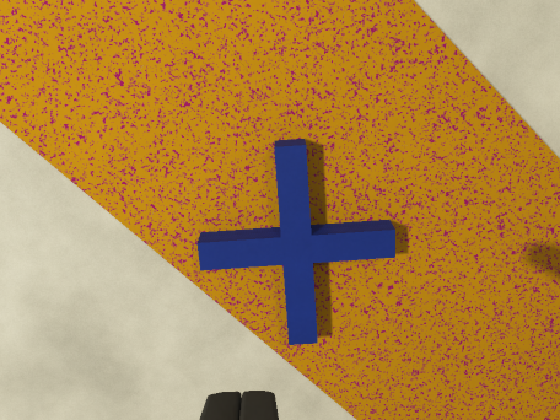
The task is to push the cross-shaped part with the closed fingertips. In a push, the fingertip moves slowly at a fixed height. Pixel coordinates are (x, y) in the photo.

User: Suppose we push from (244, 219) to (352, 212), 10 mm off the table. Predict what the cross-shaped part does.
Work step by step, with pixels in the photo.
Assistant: In the photo, it goes mostly right.
The center of mass is at (296, 244).
The push's line passes above the center of mass.
Pushing right, above the center of mass, turns it clockwise.
Answer: It slides, and turns clockwise by about 40° (seen from above).
